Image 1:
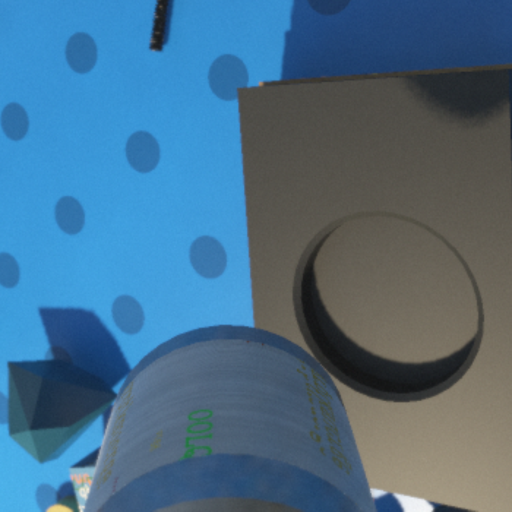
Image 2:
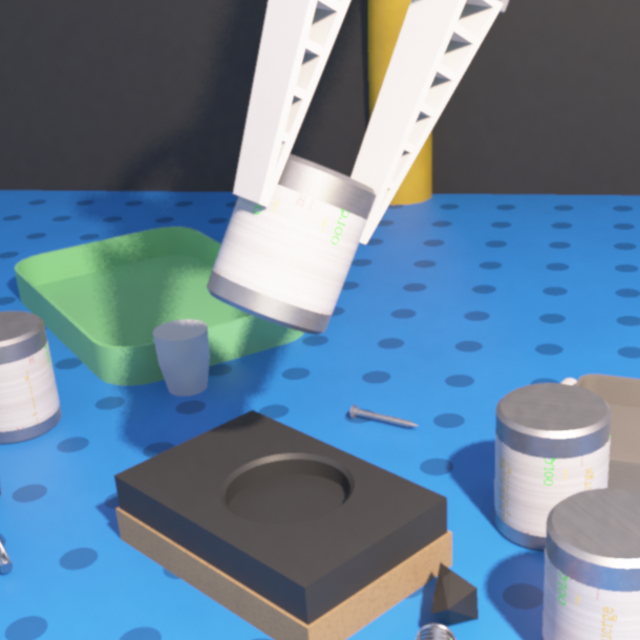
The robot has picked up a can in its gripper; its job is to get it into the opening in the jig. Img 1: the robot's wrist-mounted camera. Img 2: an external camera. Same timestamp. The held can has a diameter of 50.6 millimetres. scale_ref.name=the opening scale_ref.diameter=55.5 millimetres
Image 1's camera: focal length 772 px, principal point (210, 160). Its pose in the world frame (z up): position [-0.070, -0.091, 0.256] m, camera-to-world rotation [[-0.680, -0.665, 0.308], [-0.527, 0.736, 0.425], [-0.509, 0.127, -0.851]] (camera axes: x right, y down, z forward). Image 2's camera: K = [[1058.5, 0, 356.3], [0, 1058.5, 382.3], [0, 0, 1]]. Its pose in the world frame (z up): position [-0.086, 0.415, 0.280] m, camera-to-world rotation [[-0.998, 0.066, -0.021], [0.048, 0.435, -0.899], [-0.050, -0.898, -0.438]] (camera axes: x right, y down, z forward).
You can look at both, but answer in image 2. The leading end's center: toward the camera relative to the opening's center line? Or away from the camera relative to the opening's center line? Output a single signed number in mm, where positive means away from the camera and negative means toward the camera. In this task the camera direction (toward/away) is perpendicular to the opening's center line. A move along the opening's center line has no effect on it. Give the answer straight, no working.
-6
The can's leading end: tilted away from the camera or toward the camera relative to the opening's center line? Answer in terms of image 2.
Toward
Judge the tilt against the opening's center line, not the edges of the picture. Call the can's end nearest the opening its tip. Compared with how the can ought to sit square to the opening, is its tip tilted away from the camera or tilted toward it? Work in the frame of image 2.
Toward it
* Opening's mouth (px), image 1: (382, 307)
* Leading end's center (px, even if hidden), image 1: (228, 432)
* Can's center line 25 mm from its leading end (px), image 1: (229, 505)
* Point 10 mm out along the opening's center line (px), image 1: (371, 317)
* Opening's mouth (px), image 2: (287, 486)
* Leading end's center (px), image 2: (264, 313)
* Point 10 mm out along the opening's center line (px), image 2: (285, 467)
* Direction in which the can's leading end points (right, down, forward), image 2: [-0.36, 0.92, 0.13]
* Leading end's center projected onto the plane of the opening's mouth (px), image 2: (281, 494)
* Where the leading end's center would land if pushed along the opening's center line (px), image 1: (364, 314)
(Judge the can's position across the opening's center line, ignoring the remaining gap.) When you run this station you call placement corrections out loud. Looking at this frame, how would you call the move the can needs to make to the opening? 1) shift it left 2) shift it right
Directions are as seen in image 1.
2
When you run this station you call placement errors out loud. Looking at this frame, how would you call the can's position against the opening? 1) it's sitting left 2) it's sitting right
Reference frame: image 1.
1
